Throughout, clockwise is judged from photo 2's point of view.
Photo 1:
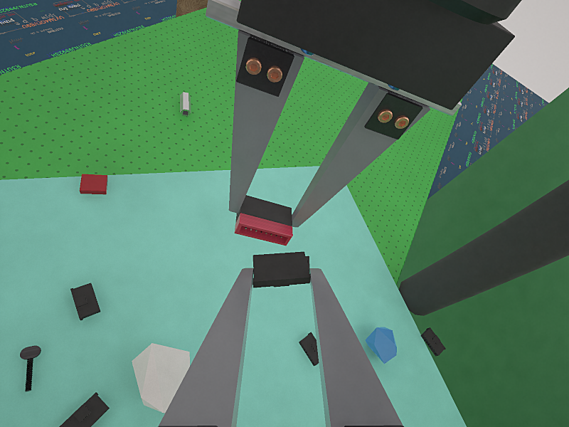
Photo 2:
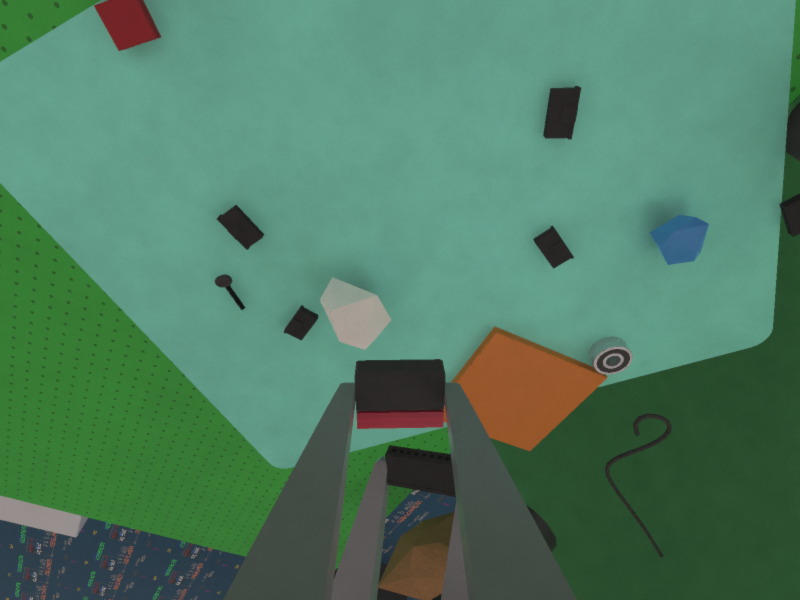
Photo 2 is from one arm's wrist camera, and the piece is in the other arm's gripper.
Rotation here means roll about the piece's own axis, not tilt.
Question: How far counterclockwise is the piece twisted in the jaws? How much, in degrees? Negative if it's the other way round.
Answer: 3
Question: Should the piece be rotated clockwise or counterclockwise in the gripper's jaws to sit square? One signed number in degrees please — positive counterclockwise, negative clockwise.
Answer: -3
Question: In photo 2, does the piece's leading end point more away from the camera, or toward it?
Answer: toward
